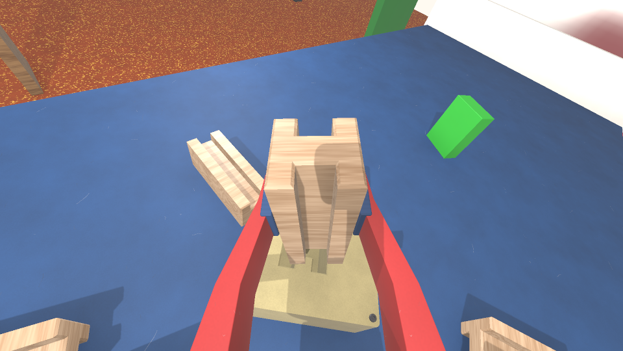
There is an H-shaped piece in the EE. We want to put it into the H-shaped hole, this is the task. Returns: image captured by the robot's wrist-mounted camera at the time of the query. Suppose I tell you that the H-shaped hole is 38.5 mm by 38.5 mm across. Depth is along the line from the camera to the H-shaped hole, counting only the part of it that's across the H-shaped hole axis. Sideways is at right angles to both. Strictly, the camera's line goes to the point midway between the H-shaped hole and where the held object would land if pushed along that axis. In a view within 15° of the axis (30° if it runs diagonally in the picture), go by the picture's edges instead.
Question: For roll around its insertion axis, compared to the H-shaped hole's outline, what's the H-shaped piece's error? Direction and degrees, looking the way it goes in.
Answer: Counterclockwise 7°
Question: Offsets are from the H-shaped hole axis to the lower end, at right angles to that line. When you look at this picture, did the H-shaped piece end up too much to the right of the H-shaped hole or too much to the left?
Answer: right
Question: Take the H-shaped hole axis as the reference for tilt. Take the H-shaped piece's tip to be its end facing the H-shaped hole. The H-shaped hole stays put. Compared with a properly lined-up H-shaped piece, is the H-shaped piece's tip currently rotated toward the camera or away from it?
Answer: The tip is rotated 9° away from the camera.
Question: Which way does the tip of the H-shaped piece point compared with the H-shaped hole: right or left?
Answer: Right
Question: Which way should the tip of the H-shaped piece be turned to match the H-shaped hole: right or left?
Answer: Left
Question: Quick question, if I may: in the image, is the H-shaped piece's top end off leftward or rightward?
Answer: It is off 10° leftward.
